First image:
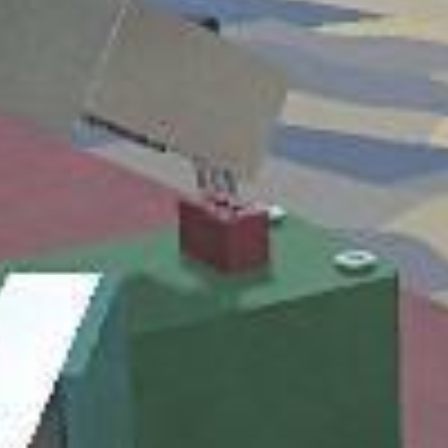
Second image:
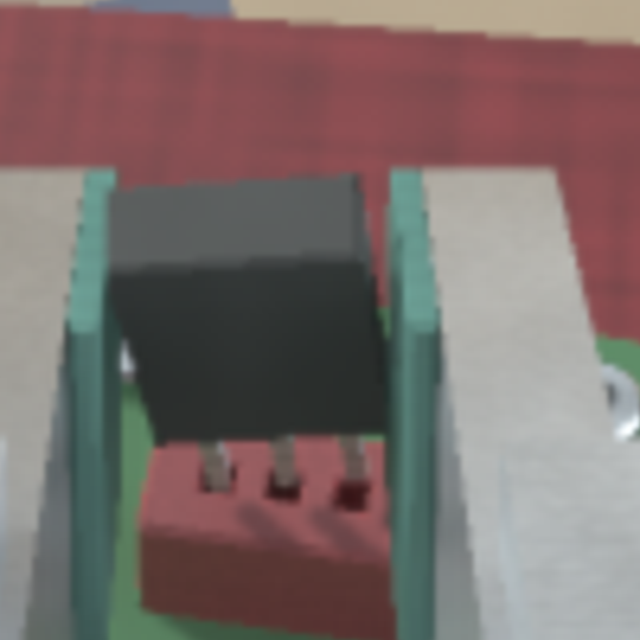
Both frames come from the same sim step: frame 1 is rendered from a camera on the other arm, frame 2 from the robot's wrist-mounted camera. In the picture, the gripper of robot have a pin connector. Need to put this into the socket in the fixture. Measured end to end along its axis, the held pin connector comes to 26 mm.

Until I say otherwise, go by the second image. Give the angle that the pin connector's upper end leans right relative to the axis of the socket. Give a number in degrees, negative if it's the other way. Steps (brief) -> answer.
Tip at (288, 475)
20 mm back along its center line: (245, 281)
If it were straight, that would be at (292, 234)
The difference has a component of 46.2 px left
At about 21.72 px/mm, that's 46.2 / 21.72 = 2.1 mm
Its upper end leans asin(2.1 / 20) = 6° that way, so its tip points right
So: -6
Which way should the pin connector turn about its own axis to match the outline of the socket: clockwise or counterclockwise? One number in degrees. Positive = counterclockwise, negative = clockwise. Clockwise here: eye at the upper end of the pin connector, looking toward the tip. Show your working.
Across its tip, its midline runs from (210, 479) to (367, 471)
Matched to the socket, that would run from (211, 468) to (366, 482)
So it's rolled about 9° counterclockwise
So: -9
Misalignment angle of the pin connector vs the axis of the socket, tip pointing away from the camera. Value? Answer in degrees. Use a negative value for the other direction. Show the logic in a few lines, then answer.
Tip at (288, 475)
20 mm back along its center line: (245, 281)
If it were straight, that would be at (292, 234)
The difference has a component of 44.3 px towards the camera
At about 17.22 px/mm, that's 44.3 / 17.22 = 2.6 mm
Its upper end leans asin(2.6 / 20) = 7° that way, so its tip points away from the camera
So: 7
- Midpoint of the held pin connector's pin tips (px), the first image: (218, 191)
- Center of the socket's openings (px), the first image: (222, 203)
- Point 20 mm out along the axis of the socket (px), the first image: (215, 66)
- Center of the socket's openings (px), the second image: (285, 485)
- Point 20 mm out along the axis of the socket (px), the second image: (288, 249)
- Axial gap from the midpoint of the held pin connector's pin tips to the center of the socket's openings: 1.9 mm
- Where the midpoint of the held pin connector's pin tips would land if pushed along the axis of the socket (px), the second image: (288, 496)
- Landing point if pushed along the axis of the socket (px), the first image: (219, 204)
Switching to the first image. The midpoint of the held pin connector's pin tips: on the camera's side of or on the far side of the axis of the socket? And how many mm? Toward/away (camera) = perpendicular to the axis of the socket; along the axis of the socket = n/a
0.5 mm to the camera's side
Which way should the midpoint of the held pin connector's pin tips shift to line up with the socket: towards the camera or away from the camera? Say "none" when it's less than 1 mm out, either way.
none
